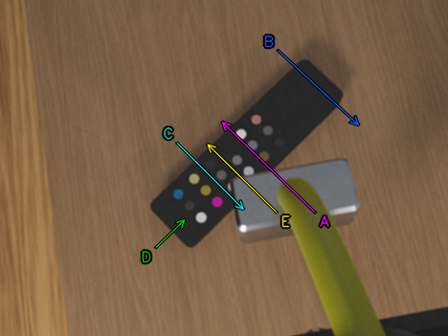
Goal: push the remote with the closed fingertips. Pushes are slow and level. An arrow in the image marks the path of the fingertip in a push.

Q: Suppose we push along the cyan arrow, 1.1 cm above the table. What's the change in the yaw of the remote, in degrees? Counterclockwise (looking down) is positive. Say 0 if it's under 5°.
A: 36
